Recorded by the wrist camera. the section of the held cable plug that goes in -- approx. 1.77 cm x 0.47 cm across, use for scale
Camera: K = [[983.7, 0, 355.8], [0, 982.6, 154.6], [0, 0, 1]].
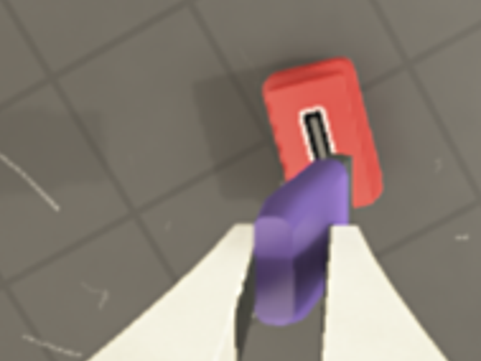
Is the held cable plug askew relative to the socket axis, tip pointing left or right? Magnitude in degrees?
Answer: 13.2 deg right

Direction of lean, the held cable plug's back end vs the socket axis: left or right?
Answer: left

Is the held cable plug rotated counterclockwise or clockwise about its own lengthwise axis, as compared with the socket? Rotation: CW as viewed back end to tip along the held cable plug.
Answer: clockwise

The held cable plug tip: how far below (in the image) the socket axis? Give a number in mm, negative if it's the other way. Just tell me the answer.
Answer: +1.4

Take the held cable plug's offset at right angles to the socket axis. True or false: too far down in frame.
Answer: True

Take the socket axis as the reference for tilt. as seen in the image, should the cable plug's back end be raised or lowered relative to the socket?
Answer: it should be raised.

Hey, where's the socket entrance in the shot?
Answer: [320, 148]

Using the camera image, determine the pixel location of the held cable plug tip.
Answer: [342, 198]

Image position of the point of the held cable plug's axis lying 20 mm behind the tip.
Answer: [312, 229]

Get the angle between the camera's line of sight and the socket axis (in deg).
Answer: 10.7

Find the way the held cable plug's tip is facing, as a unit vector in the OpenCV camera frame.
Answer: [0.24, -0.23, 0.95]

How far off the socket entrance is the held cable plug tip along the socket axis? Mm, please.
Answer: Unclear from nearly end-on: roughly 30 to 54 mm. A side view would help.

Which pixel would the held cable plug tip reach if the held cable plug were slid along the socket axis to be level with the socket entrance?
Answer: [346, 154]

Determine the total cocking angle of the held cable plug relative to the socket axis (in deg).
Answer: 13.5

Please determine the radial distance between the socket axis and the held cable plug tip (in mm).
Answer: 6.1
